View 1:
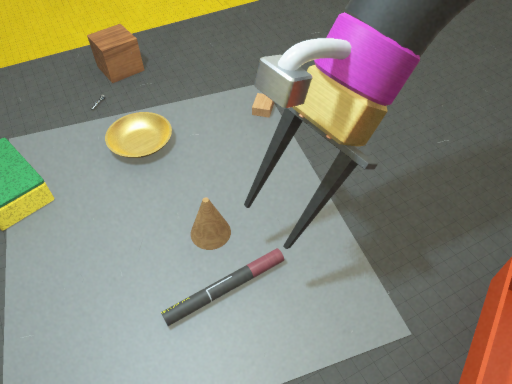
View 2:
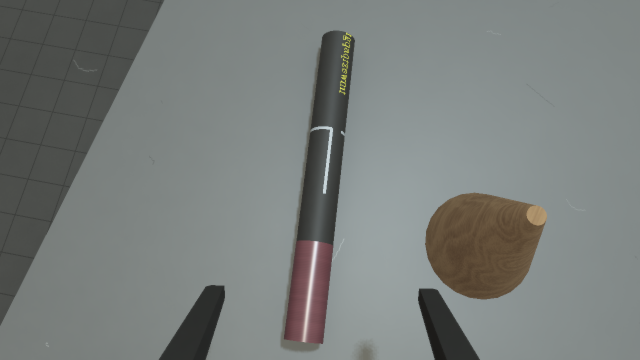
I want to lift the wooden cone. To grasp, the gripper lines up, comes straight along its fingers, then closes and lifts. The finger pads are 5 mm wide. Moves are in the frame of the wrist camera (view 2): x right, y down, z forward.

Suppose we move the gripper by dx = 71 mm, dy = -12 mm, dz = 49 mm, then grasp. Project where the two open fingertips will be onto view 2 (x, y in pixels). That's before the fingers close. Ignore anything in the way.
(425, 233) and (571, 235)

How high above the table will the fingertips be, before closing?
25 mm

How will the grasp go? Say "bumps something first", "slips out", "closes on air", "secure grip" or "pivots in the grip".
secure grip

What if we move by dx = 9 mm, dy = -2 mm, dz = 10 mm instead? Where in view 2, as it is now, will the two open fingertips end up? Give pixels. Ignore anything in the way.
(259, 278) and (441, 281)

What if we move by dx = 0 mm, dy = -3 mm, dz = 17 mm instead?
(234, 269) and (408, 272)

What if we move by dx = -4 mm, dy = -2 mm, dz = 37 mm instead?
(233, 264) and (388, 267)
